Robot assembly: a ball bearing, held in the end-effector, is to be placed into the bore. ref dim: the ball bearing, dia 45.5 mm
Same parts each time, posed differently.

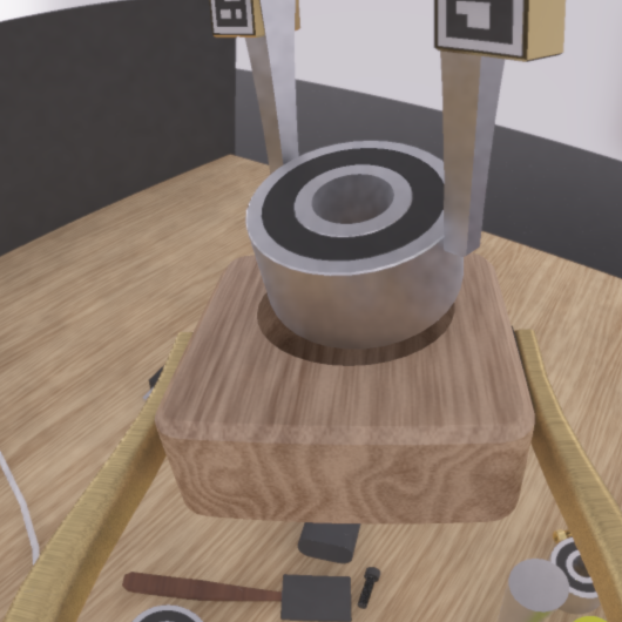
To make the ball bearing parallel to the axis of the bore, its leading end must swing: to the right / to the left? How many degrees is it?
Left, 5°

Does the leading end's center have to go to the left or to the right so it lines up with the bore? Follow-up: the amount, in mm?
Left, 2.4 mm

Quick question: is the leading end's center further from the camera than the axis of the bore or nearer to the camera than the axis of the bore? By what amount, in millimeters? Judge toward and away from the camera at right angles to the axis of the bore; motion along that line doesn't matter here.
Further, 2.1 mm
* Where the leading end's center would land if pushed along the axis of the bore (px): (365, 299)

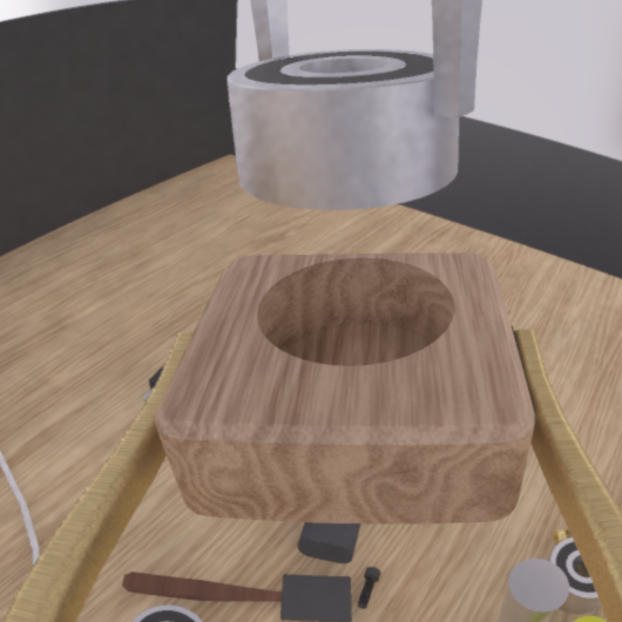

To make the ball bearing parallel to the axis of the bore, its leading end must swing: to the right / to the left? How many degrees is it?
0°

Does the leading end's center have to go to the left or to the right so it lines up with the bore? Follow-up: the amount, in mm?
0.0 mm

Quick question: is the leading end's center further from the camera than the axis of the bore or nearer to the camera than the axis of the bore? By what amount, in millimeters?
0.0 mm
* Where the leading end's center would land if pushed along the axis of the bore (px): (355, 304)

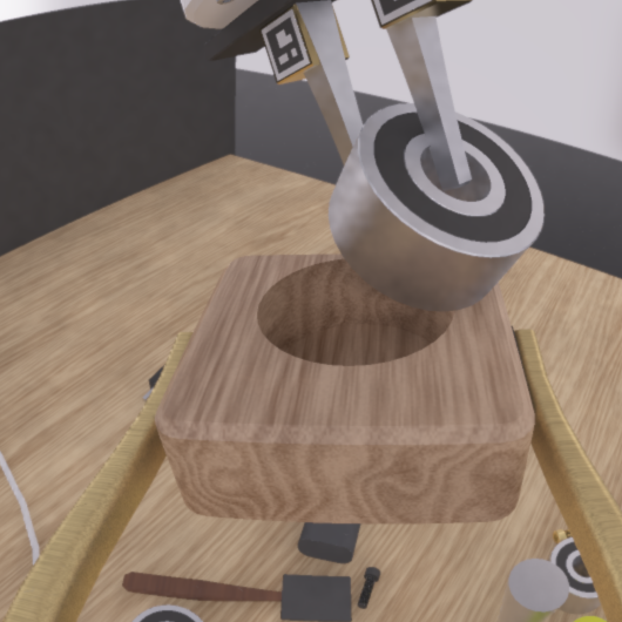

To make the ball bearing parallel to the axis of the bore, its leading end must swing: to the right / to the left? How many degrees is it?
Right, 22°

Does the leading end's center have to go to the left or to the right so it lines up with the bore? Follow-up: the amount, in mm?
Left, 15.3 mm

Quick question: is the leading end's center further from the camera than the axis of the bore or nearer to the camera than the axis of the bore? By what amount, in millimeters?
Further, 13.4 mm
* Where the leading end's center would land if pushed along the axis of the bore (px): (417, 274)

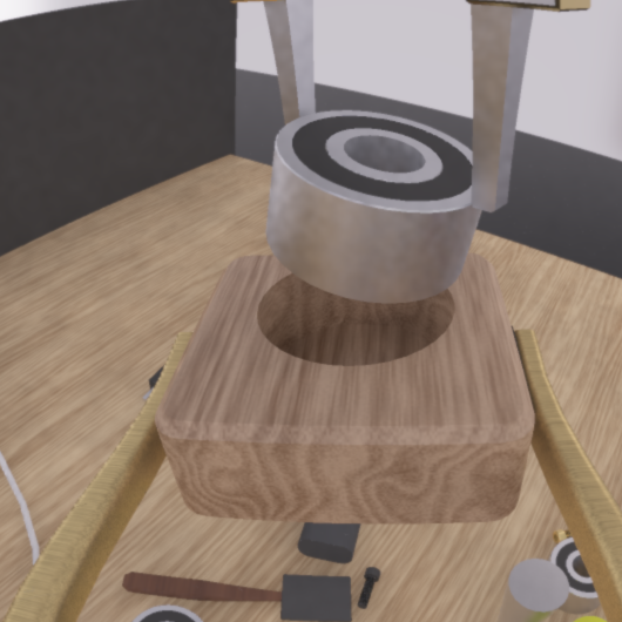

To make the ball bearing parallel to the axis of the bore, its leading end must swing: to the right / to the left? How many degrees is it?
Right, 12°

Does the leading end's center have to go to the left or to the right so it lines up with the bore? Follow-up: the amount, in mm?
Left, 3.2 mm

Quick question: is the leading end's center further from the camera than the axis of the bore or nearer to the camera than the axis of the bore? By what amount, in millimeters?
Further, 3.4 mm
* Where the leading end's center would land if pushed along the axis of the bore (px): (368, 296)

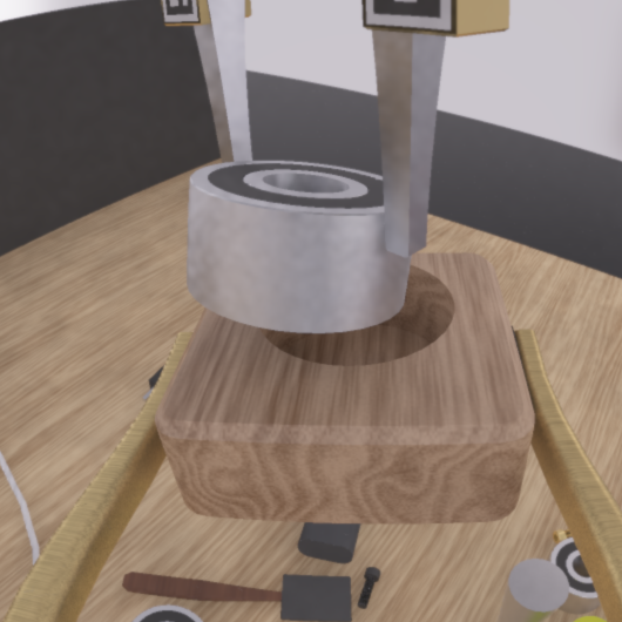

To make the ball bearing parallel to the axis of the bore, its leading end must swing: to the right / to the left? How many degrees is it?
Right, 10°

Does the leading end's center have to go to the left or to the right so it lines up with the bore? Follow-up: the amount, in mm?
Right, 12.6 mm

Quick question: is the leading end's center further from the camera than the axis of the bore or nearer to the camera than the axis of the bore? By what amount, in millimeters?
Nearer, 10.3 mm
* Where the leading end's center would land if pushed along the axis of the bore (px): (302, 334)

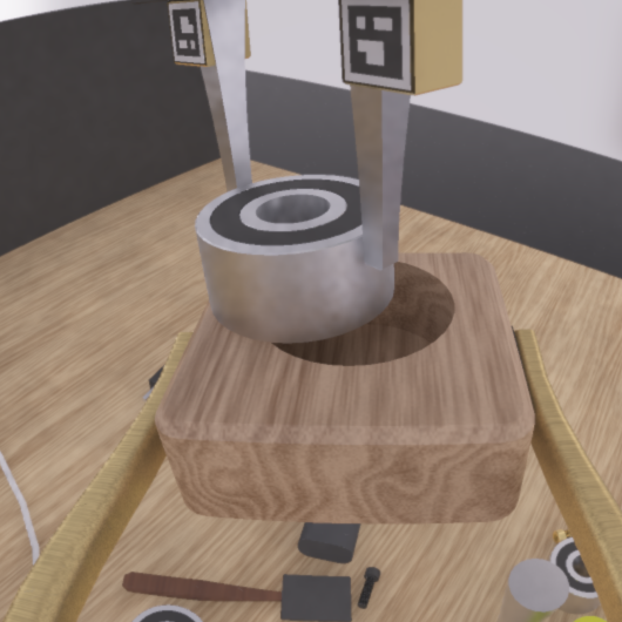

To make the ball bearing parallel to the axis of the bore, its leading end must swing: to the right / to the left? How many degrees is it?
0°

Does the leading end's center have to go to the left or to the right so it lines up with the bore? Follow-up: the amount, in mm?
Right, 12.5 mm

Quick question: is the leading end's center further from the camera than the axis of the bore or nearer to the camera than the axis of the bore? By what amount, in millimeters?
Further, 8.5 mm
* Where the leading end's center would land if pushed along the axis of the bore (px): (301, 290)

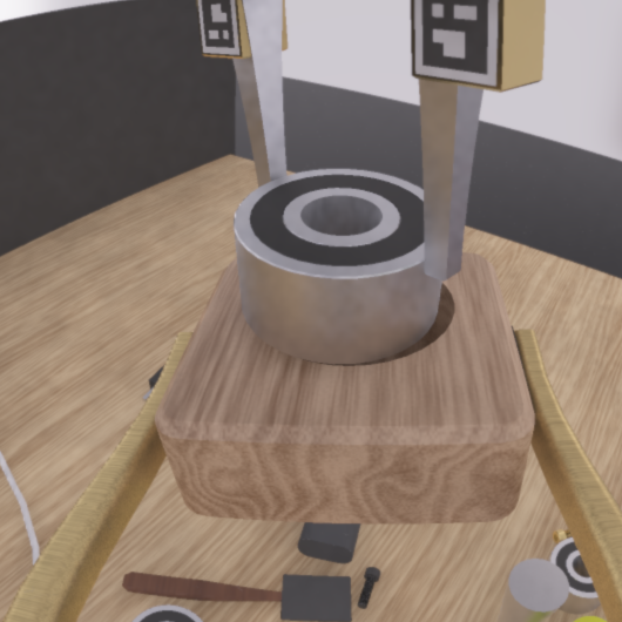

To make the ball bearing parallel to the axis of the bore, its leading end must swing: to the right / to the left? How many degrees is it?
Right, 4°

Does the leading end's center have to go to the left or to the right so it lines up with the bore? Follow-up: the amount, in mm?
Right, 3.5 mm

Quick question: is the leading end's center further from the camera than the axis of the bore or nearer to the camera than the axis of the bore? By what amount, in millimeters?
Nearer, 0.6 mm
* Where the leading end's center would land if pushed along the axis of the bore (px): (340, 306)

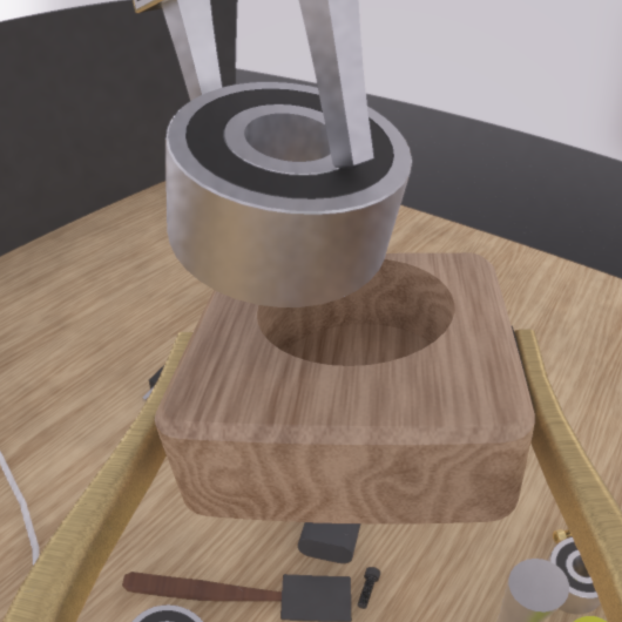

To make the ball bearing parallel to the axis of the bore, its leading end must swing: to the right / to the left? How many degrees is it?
Right, 12°

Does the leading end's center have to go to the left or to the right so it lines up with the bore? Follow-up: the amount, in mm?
Right, 15.3 mm

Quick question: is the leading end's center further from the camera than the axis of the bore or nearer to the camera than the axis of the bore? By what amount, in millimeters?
Nearer, 6.0 mm
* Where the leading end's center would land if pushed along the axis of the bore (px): (290, 324)
